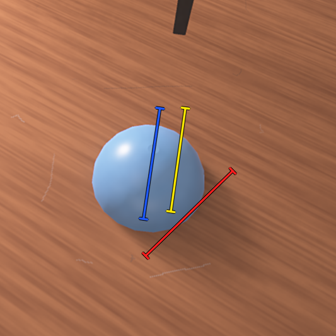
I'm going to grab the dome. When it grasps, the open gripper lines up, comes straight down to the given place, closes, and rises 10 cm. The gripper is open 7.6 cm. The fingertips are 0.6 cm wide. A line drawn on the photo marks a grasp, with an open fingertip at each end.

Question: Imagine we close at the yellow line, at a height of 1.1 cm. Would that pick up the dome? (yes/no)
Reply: no
